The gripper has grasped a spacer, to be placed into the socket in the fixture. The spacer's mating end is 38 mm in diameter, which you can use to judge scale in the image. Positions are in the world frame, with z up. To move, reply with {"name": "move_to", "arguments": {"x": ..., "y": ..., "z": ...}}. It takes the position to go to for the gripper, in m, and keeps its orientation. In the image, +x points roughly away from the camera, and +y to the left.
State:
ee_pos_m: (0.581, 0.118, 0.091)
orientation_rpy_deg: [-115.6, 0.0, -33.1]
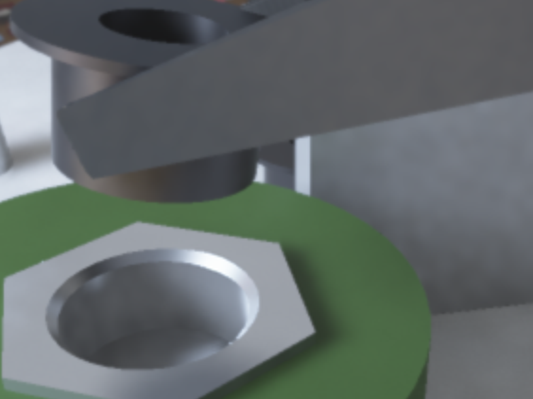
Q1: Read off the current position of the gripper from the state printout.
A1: (0.581, 0.118, 0.091)
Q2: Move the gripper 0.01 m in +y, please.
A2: {"name": "move_to", "arguments": {"x": 0.581, "y": 0.128, "z": 0.091}}
